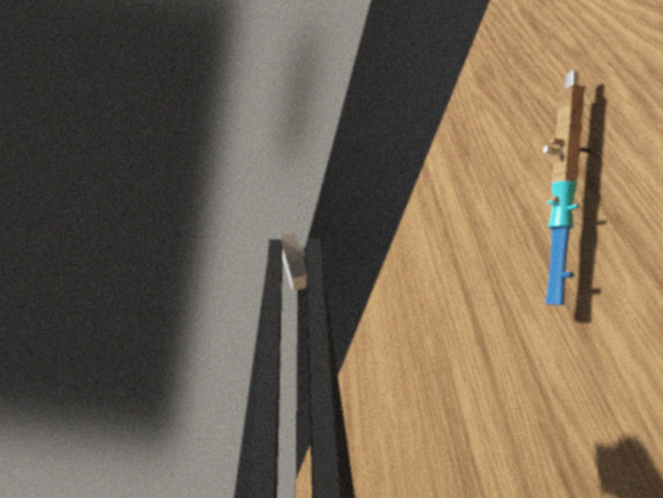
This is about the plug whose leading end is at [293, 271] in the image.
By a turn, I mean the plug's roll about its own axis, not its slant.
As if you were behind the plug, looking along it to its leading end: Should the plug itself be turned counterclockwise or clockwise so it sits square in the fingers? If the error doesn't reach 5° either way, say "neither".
clockwise
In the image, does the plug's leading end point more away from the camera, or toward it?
away
